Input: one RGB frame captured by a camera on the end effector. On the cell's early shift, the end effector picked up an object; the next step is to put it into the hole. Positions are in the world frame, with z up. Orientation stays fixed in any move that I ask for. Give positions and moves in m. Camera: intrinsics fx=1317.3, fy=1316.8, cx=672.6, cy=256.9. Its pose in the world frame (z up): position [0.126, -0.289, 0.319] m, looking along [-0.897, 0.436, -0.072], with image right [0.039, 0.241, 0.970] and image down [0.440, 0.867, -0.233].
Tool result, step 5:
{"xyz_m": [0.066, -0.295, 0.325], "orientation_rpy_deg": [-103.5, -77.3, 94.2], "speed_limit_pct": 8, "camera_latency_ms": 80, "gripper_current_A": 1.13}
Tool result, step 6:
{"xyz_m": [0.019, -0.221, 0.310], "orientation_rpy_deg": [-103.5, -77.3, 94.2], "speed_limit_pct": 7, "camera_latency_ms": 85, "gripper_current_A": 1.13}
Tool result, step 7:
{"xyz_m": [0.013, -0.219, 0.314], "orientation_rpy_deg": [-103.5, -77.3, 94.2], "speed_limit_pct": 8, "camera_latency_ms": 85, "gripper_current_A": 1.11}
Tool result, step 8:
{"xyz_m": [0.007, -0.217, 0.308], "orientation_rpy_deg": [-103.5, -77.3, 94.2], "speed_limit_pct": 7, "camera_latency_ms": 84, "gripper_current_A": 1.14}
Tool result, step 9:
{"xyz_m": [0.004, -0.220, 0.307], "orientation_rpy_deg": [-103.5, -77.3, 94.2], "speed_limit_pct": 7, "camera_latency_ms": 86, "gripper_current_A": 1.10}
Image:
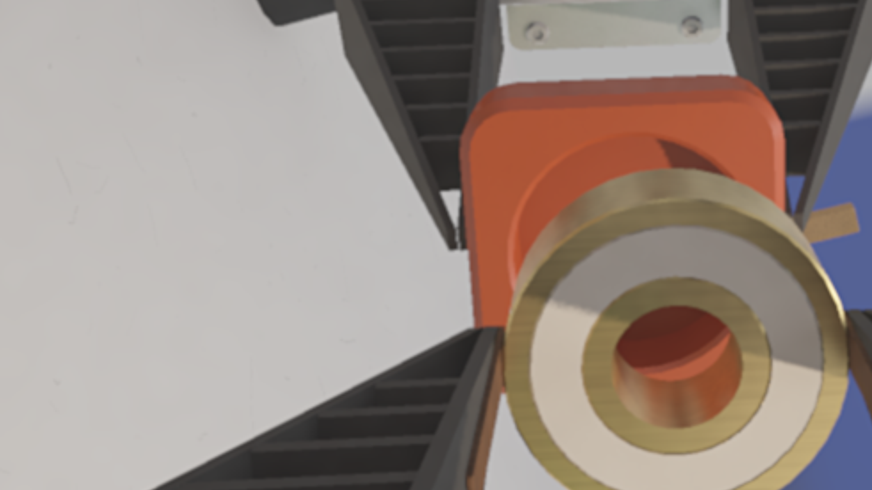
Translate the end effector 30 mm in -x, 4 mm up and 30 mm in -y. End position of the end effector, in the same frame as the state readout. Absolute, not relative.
[-0.026, -0.250, 0.311]
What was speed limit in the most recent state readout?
7%
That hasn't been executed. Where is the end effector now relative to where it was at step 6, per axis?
[-0.015, 0.001, -0.003]
